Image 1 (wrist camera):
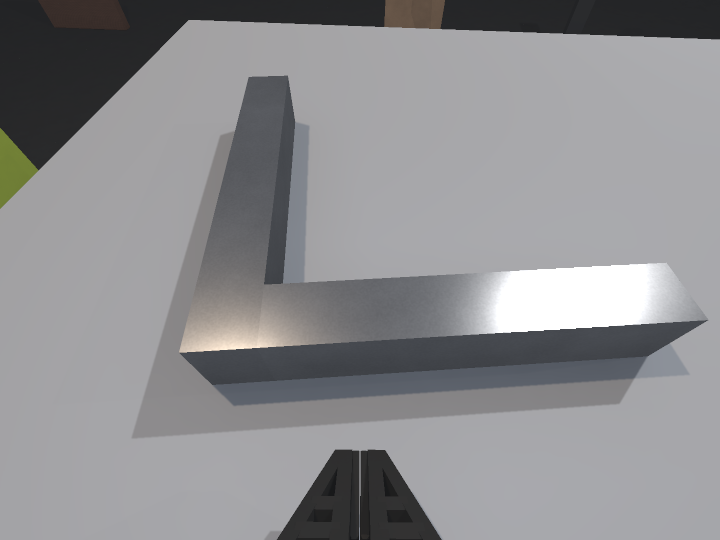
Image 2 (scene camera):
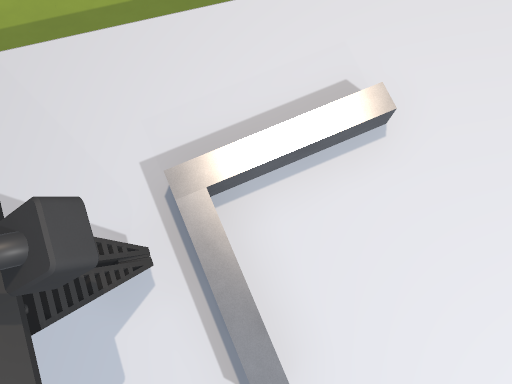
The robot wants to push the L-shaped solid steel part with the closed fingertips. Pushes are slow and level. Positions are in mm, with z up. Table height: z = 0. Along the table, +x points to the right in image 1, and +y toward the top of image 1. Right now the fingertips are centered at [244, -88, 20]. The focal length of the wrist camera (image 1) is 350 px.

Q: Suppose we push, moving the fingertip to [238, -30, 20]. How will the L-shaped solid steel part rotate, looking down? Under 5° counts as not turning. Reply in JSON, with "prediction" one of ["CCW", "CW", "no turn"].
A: {"prediction": "no turn"}

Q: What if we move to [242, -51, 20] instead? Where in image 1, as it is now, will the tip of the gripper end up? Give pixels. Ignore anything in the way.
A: [353, 341]
